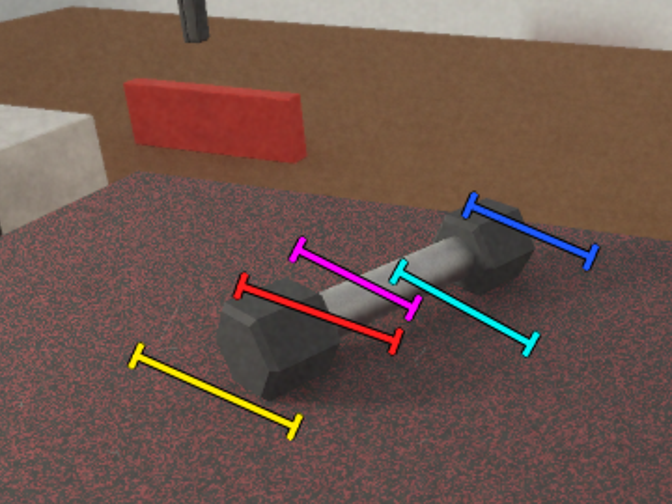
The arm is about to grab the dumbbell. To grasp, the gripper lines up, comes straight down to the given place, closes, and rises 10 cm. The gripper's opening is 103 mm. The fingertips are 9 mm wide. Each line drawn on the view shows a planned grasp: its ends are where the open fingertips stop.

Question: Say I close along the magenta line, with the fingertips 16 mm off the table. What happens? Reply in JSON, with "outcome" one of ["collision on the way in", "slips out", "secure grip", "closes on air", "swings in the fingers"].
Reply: {"outcome": "secure grip"}
